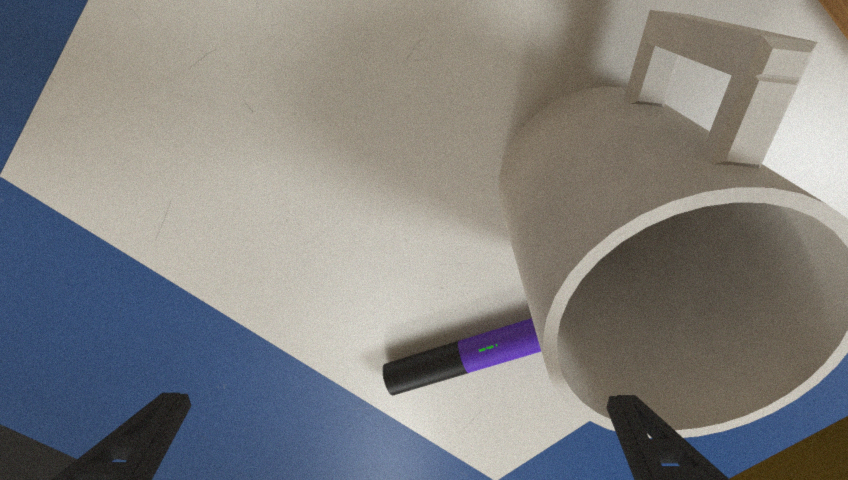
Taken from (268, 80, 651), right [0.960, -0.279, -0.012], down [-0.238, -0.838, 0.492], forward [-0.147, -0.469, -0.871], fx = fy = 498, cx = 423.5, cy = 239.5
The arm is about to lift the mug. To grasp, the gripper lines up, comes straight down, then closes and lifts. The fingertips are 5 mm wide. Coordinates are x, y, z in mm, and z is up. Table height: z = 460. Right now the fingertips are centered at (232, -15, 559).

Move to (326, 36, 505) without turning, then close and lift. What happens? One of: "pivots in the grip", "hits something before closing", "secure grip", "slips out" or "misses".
secure grip

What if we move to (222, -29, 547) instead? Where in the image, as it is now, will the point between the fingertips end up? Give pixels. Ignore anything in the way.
(381, 409)
